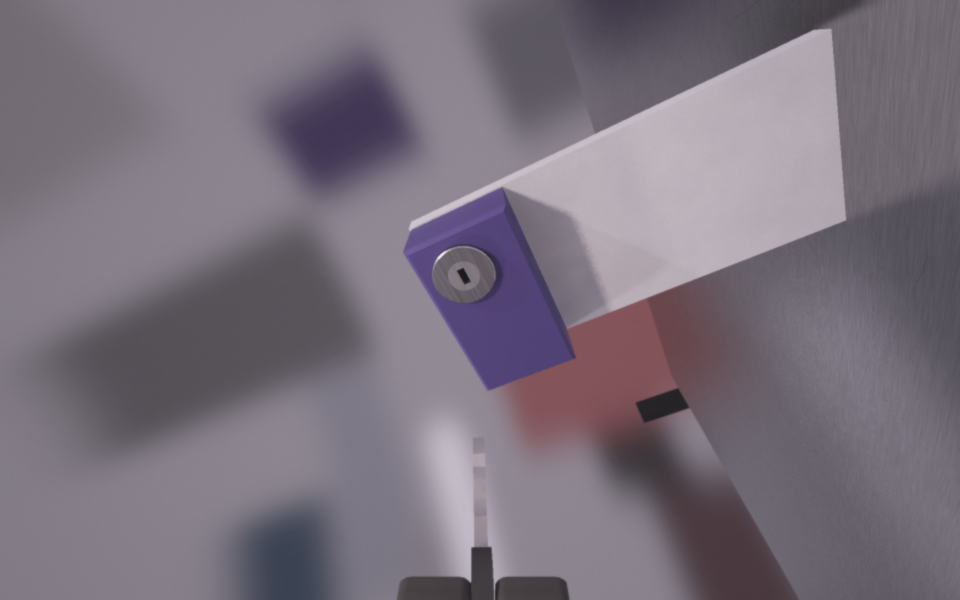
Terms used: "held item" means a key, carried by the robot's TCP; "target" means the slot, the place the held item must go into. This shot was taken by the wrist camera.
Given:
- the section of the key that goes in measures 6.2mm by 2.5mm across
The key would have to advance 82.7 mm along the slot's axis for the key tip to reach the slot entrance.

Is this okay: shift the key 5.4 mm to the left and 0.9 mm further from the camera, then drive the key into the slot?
No. Tilt the key's back end 10° nearer to the camera, pivoting on its tip. Turn it 25° anticlockwise, as seen from its back end. Then make that move, and guide it straight in.
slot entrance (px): (463, 276)
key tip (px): (478, 439)
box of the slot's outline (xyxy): [456, 267, 471, 284]
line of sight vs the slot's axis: 26°
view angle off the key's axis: 57°
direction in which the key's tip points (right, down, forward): [-0.03, -0.64, 0.77]
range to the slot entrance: 17.0 cm
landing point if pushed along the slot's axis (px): (478, 274)
